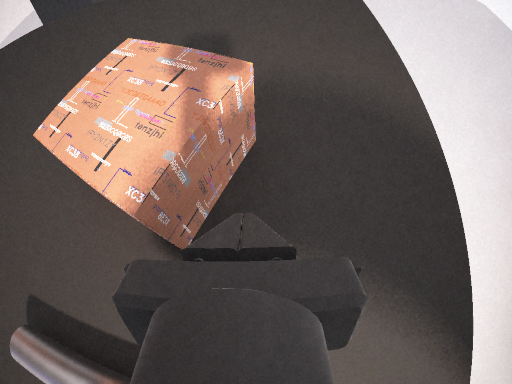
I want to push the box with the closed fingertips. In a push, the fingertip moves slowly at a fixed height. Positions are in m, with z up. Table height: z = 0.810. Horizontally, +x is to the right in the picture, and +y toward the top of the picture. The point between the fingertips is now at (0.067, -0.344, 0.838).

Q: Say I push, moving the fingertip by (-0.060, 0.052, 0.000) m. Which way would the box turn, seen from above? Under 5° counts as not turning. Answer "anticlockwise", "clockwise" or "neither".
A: neither
